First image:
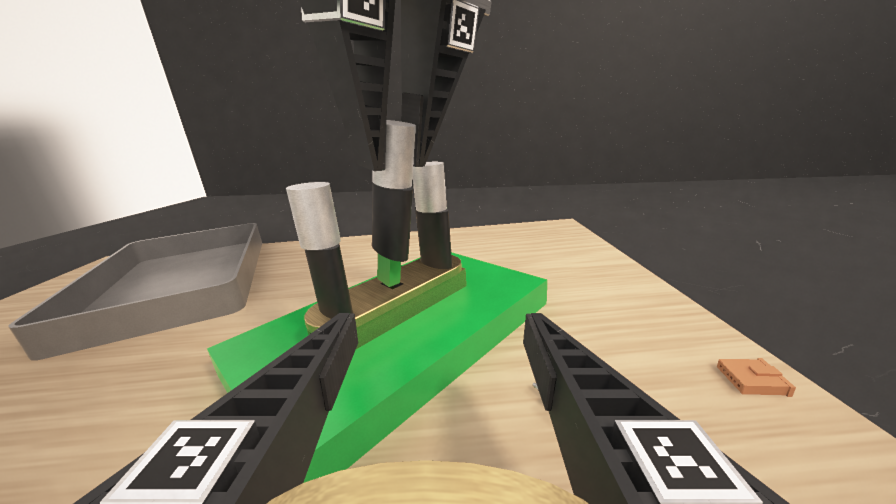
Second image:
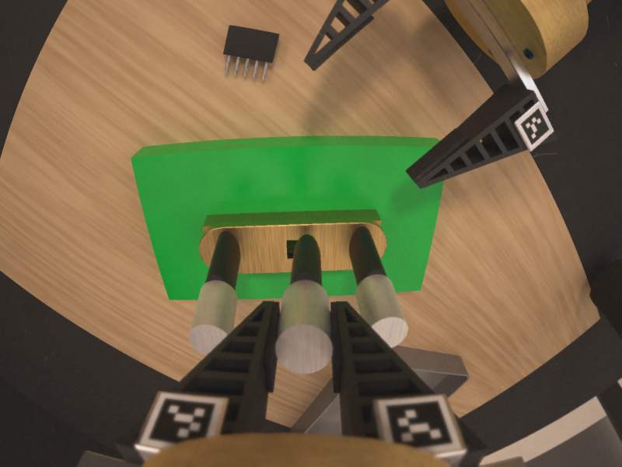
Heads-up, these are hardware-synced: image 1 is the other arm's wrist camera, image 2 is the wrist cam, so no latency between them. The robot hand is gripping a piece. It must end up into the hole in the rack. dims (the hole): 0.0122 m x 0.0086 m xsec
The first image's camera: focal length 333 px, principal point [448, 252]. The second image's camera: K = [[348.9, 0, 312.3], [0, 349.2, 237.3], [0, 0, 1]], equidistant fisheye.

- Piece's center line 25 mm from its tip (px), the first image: [390, 240]
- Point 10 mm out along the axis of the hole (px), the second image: [295, 260]
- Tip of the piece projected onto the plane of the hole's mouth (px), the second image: [306, 238]
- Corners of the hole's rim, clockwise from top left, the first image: [379, 283], [391, 278], [404, 283], [392, 289]
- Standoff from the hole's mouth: 6.7 mm

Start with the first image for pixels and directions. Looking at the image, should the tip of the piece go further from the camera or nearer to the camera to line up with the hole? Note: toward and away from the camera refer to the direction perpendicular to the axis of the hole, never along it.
Further

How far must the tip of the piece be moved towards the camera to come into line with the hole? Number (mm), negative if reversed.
-9.5

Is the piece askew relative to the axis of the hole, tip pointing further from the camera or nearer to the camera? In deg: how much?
7 degrees further

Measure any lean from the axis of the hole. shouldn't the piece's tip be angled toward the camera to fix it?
yes
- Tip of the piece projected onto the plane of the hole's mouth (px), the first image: [390, 291]

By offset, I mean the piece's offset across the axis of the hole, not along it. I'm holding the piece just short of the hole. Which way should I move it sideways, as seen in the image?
Right.
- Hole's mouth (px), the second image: [294, 249]

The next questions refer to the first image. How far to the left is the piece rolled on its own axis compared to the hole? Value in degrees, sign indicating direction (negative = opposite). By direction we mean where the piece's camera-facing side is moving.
0

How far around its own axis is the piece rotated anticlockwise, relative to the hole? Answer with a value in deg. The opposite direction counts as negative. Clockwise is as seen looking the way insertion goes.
0

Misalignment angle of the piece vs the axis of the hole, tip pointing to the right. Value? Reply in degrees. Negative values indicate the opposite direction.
-9

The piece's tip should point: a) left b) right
b
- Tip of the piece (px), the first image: [388, 280]
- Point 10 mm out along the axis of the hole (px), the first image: [389, 268]
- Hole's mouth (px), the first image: [392, 283]
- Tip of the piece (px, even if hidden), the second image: [307, 245]

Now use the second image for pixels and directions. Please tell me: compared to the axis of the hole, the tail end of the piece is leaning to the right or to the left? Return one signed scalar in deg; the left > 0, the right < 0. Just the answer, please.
3

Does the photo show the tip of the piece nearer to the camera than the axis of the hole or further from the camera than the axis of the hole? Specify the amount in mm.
6.7 mm nearer

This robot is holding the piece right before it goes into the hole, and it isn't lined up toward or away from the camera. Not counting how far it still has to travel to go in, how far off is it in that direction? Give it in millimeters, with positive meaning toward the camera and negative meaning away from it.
+6.7 mm
